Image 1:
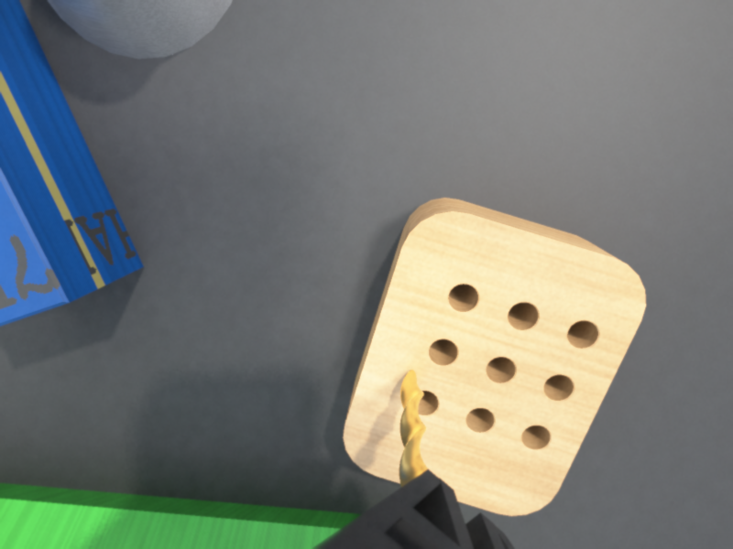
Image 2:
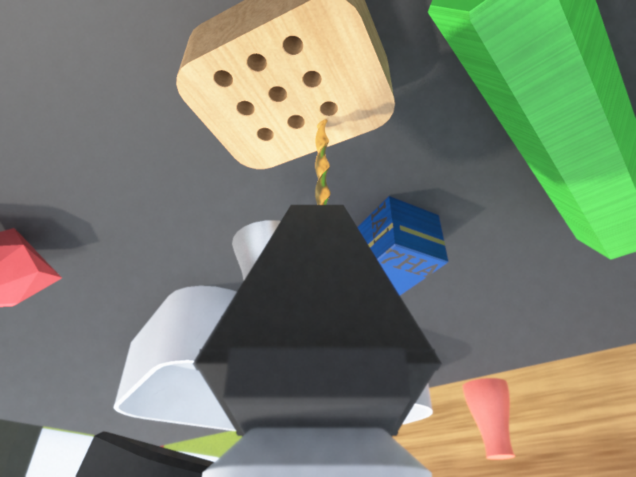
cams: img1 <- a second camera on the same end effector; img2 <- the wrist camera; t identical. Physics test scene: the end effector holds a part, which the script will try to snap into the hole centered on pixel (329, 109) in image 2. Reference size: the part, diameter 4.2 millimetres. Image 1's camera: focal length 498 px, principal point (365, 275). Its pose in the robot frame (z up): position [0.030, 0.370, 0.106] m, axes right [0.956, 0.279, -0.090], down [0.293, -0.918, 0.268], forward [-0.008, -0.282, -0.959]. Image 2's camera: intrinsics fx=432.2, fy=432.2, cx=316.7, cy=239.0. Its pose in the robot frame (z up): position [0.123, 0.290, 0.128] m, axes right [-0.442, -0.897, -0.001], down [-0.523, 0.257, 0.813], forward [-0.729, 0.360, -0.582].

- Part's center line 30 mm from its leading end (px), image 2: (322, 195)
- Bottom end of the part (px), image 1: (411, 379)
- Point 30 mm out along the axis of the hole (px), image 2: (330, 182)
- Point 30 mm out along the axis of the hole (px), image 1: (429, 518)
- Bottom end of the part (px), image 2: (322, 123)
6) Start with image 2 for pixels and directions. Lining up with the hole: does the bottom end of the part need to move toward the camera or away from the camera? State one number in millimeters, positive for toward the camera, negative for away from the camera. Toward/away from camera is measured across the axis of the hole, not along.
5
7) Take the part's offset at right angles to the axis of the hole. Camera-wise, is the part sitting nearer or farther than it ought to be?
farther
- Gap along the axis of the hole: 0 mm
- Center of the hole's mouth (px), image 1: (424, 403)
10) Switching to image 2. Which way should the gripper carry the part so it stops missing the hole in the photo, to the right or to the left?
It should carry it to the right.
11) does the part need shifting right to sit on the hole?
yes
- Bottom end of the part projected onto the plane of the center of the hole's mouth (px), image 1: (411, 379)
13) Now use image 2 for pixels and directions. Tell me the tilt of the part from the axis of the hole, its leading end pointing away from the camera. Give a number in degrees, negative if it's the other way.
1
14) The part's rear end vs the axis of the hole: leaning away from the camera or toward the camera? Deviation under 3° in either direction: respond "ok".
ok
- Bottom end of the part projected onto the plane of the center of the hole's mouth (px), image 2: (322, 123)
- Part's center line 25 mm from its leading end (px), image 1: (414, 464)
